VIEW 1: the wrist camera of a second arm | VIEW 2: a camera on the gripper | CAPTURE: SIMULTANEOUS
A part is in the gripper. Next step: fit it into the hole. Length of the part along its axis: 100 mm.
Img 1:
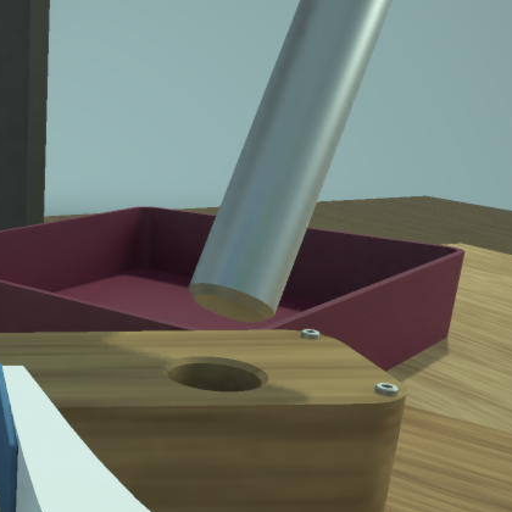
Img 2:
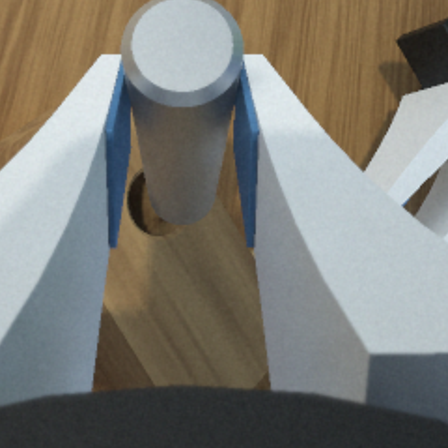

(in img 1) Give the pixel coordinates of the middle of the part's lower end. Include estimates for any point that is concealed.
(227, 308)

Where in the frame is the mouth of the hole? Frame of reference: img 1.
(214, 373)

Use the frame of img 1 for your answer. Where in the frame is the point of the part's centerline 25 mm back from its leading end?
(271, 194)

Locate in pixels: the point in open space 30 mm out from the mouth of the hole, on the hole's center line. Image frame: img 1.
(229, 225)

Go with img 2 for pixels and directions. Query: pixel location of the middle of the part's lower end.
(182, 192)

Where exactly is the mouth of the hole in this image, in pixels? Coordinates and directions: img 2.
(159, 201)

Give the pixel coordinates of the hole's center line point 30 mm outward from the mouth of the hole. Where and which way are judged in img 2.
(225, 188)

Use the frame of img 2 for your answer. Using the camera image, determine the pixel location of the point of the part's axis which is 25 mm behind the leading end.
(182, 169)

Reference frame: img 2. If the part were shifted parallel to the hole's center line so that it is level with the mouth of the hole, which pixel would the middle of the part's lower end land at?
(155, 197)

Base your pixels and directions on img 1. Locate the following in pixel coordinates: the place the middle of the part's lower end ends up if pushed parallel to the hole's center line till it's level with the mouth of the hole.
(221, 371)

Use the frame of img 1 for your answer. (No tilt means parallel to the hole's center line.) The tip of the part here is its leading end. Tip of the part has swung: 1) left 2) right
1

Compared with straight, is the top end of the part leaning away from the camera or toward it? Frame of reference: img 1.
Away

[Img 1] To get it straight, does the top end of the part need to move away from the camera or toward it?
Toward

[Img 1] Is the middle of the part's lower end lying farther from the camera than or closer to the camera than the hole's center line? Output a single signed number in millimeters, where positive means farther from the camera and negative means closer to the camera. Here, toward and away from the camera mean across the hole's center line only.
1.2

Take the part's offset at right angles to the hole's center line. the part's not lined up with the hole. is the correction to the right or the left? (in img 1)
to the left

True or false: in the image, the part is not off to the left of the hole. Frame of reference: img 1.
True
